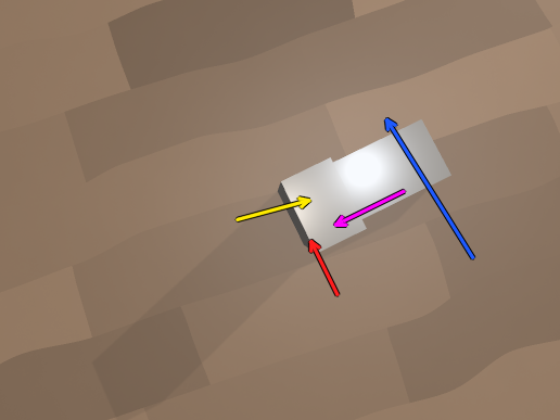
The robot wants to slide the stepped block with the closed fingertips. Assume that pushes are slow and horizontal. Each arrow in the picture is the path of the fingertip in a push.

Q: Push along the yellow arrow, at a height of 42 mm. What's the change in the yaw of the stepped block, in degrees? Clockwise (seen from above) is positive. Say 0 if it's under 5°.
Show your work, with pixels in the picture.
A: The push goes from (237, 219) to (308, 200).
In the picture, it goes mostly right.
The center of mass is at (344, 192). Projected to the push's height, it's at (354, 188).
The push's line passes through the center of mass.
Pushing right, through the center of mass, slides it with almost no turn.
Answer: 0
